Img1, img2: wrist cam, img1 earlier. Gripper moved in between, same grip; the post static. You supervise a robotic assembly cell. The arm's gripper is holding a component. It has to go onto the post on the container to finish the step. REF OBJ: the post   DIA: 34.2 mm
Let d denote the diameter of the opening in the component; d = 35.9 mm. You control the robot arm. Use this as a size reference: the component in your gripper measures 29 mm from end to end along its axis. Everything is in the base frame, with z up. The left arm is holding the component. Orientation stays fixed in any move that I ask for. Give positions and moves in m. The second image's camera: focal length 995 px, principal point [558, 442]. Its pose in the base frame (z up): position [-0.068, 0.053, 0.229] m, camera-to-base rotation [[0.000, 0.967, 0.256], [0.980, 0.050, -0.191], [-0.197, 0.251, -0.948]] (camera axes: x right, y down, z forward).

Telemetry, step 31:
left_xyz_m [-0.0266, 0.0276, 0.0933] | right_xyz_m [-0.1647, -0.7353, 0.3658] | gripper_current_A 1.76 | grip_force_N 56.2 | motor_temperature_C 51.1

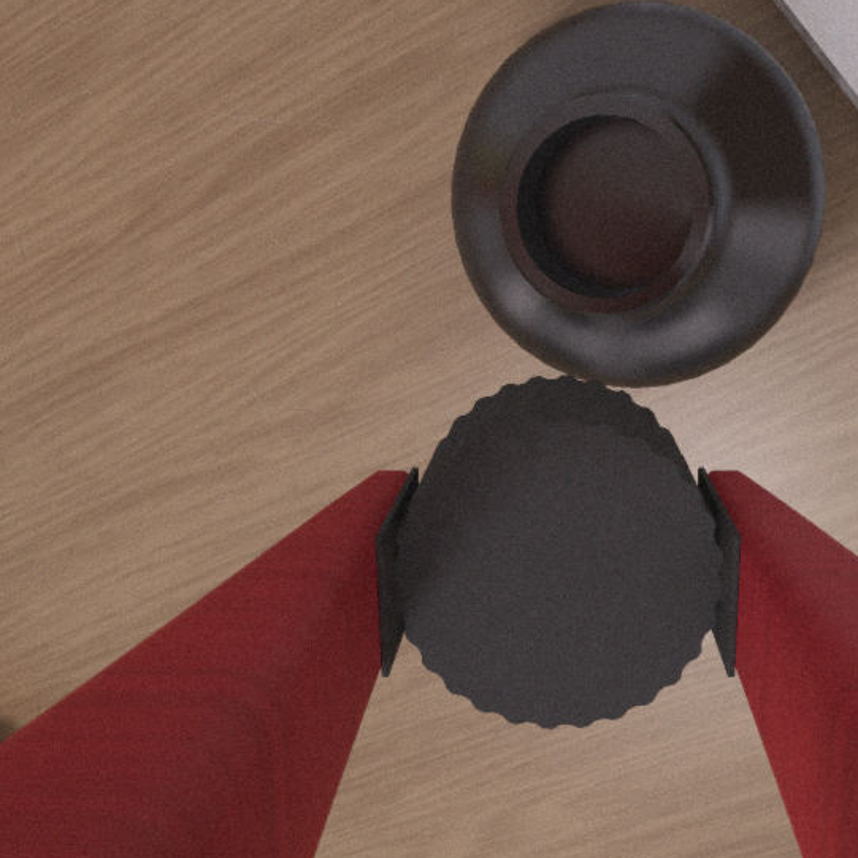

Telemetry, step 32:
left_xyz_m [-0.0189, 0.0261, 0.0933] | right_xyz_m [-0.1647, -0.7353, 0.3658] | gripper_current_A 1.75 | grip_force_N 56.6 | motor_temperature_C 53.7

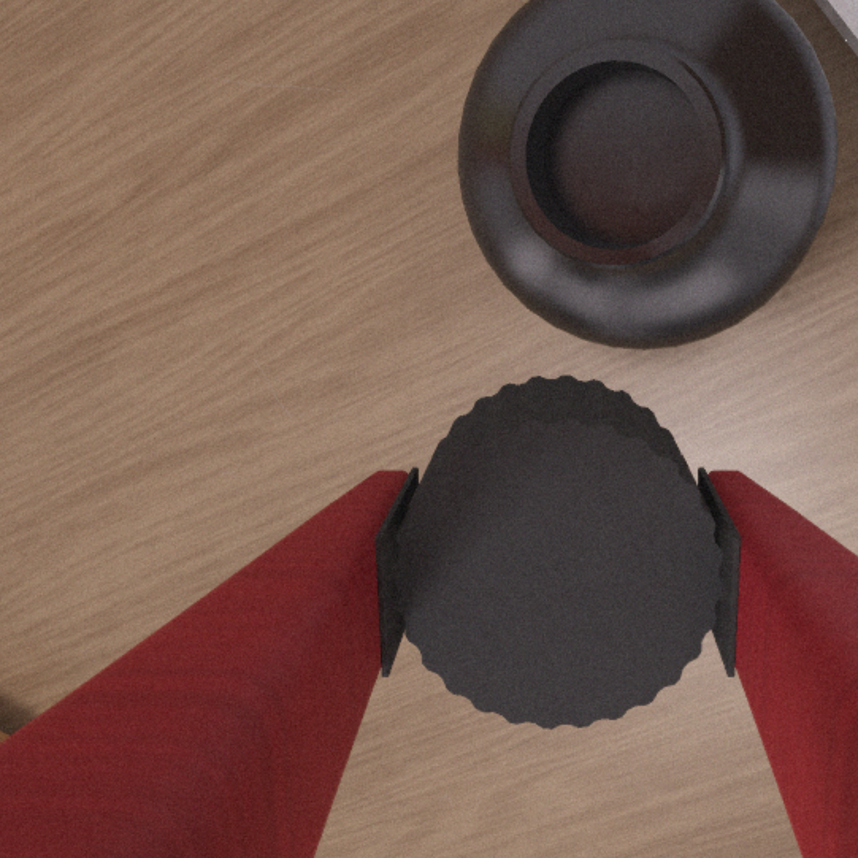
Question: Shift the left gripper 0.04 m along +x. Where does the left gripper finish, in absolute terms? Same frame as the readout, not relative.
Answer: [0.0211, 0.0261, 0.0933]
